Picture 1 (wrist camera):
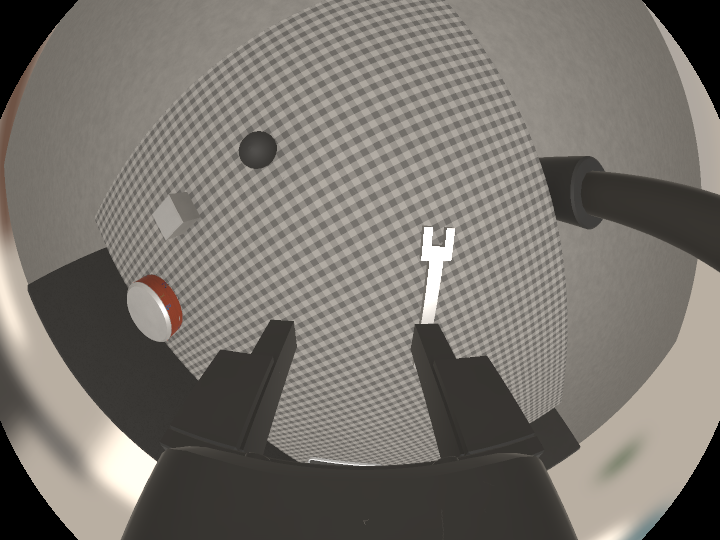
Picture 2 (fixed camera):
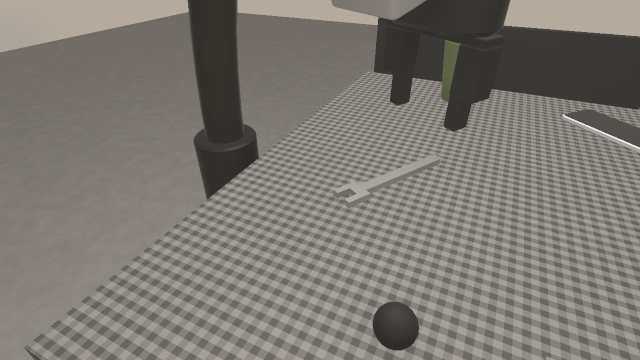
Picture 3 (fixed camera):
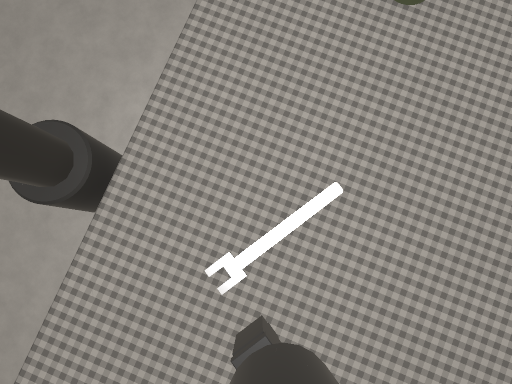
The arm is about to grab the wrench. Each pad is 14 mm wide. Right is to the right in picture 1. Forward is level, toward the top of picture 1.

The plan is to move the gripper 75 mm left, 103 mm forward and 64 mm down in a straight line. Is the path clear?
Yes
